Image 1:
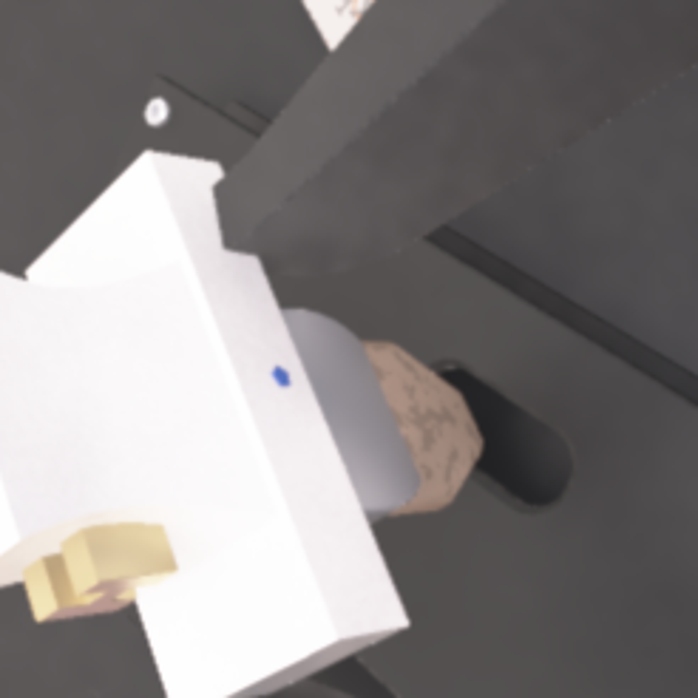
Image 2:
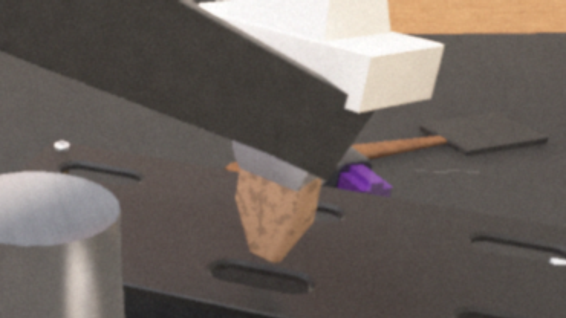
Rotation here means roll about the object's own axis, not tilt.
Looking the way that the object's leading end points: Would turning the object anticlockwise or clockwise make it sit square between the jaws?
Clockwise

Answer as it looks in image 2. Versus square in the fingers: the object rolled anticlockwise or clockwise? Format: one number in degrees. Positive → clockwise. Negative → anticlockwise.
-27
